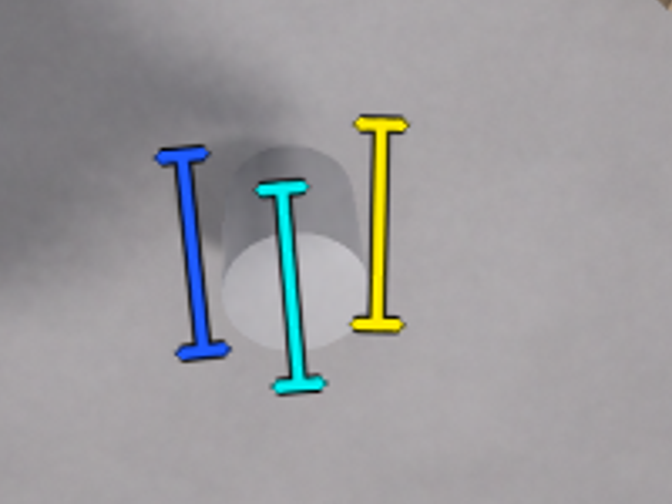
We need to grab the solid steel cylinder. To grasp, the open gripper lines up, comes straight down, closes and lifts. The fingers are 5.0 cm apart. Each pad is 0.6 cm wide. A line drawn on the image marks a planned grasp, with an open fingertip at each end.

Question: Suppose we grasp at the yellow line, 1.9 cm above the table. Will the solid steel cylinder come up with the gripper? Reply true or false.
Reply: false
